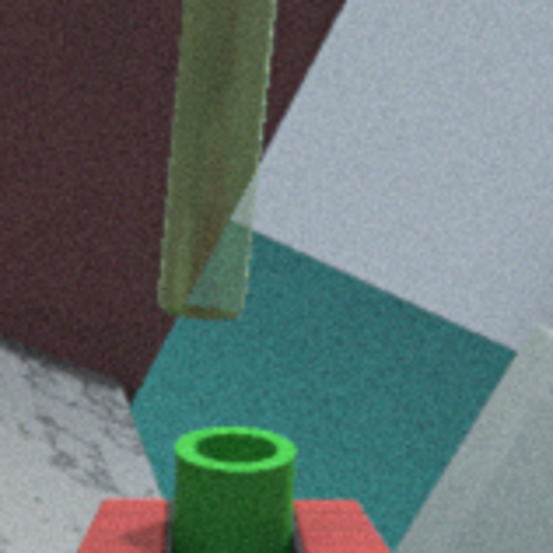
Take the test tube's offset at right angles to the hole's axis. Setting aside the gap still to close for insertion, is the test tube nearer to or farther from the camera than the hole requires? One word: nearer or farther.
nearer

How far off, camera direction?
5.7 mm too close to the camera.

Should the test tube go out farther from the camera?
Yes

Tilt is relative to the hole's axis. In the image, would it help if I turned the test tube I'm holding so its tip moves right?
Yes

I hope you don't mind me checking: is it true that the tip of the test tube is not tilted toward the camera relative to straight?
No

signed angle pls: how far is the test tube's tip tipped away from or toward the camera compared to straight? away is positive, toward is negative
-5.6°

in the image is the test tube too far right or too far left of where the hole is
too far left

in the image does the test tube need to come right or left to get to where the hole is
right
